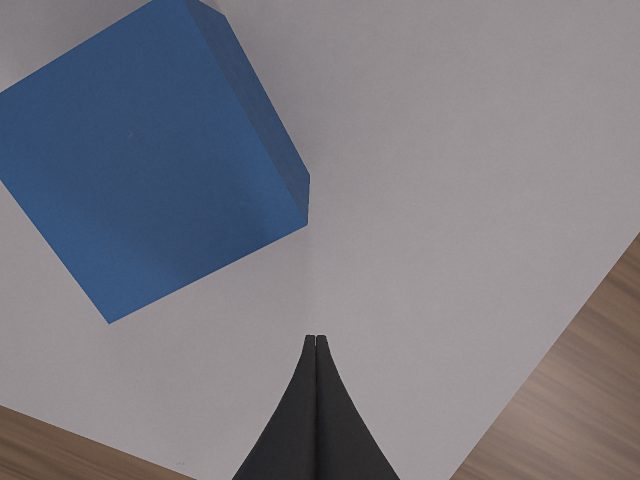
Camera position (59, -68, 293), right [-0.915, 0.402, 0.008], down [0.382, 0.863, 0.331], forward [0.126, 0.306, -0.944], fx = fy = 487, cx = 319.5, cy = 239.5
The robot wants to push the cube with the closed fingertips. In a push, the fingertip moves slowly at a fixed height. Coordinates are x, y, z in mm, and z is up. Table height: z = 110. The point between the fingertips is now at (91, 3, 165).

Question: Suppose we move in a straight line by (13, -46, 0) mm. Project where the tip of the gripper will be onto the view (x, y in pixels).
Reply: (204, 229)

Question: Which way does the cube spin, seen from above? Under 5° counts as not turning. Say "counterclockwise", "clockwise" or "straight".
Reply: straight

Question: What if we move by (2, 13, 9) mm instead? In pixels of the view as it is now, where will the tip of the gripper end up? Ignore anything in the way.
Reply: (326, 399)

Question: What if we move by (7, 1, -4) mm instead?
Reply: (297, 346)

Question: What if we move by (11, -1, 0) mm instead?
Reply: (281, 353)
